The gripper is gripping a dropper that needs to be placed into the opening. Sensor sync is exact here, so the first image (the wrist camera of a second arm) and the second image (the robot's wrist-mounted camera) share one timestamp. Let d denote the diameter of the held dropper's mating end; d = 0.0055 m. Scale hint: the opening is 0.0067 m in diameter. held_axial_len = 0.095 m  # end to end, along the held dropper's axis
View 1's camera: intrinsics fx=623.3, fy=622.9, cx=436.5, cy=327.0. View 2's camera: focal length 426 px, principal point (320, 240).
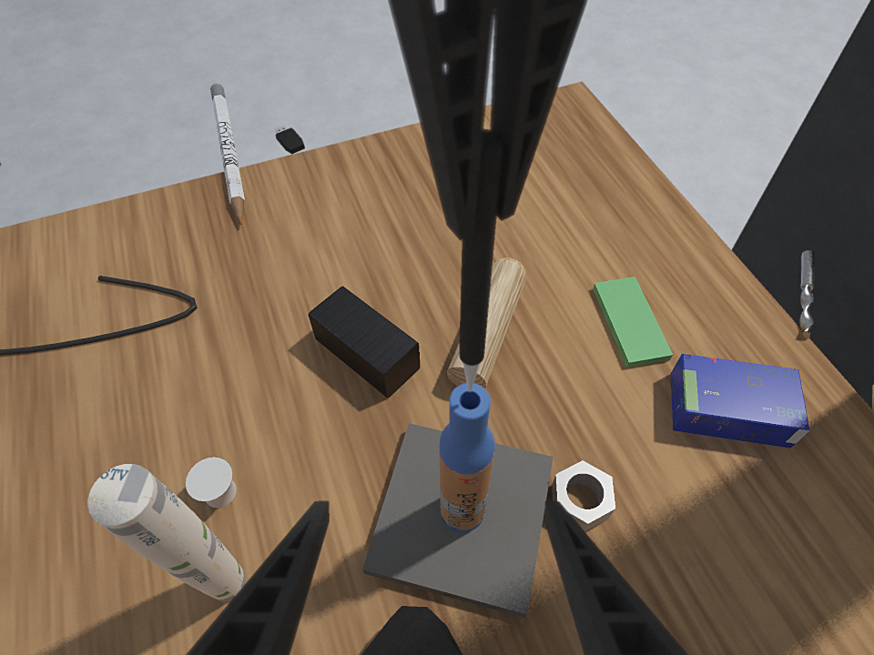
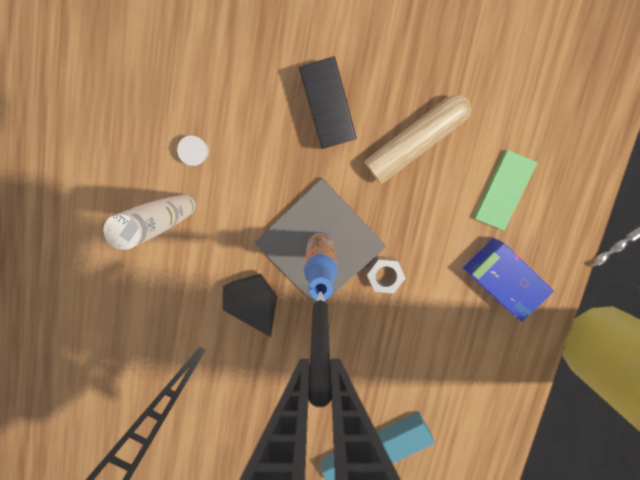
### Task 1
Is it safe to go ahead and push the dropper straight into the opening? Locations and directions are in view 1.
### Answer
Yes. It's lined up and straight, so guide it straight in.
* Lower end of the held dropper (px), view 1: (469, 390)
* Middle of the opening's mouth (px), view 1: (469, 400)
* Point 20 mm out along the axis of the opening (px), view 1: (472, 367)
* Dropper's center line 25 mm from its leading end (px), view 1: (472, 346)
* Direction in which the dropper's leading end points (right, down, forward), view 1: [0.02, 0.57, 0.82]
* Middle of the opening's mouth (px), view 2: (320, 289)
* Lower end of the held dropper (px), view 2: (320, 292)
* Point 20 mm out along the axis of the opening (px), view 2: (320, 302)
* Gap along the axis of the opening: 6.3 mm
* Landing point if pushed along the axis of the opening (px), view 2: (320, 288)
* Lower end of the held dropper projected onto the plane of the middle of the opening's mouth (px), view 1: (469, 400)
